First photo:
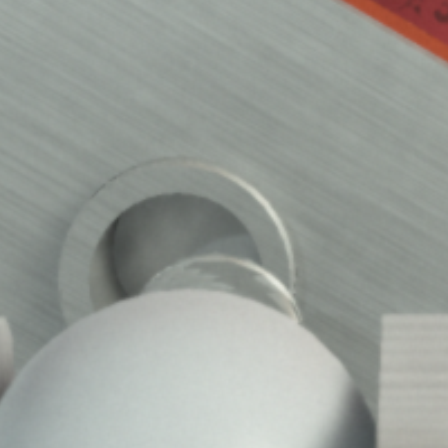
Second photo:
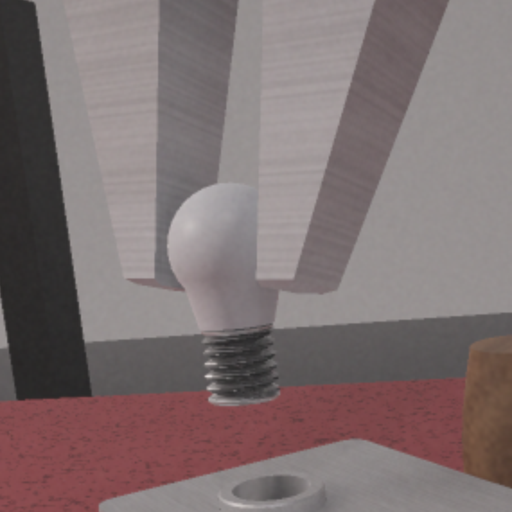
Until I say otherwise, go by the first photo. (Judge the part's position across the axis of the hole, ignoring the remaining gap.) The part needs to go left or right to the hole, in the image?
Left
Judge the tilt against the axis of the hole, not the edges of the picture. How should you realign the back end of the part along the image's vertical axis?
Tilt it up
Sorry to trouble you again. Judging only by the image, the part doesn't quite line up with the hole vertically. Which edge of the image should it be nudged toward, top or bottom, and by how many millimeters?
Top, 1.2 mm
